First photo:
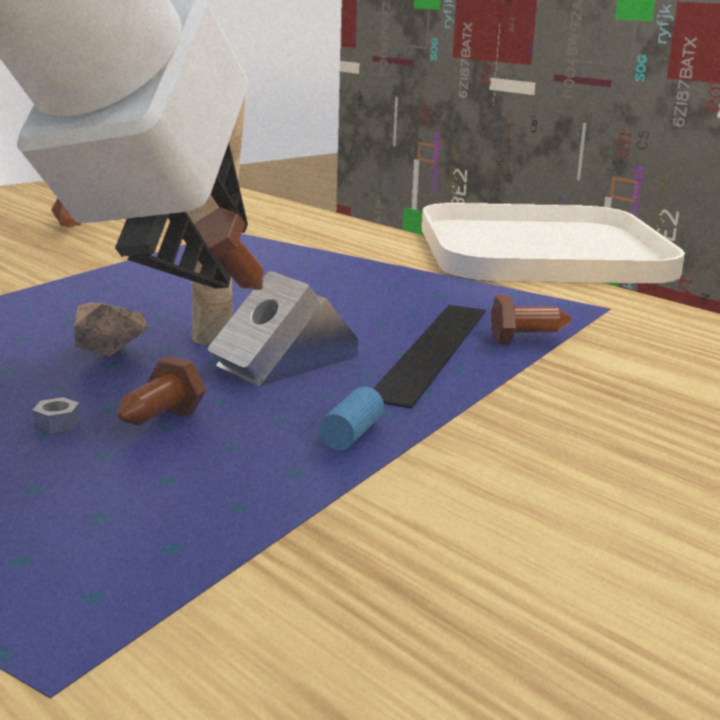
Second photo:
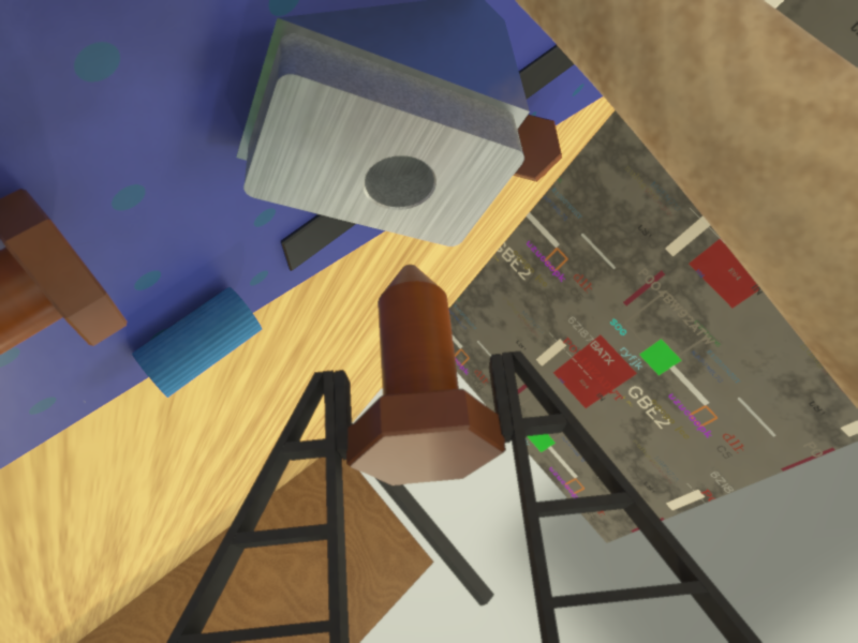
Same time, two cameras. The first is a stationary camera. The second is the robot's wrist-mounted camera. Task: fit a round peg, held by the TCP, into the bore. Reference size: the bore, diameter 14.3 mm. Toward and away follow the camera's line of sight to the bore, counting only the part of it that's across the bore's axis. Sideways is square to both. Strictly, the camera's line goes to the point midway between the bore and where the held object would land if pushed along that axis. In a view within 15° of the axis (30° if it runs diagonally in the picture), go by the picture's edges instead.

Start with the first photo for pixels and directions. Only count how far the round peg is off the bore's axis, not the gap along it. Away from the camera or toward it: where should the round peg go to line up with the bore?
Away from it
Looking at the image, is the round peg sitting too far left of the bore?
No
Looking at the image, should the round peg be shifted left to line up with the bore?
Yes
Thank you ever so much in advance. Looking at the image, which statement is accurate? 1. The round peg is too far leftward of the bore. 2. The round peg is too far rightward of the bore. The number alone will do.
2
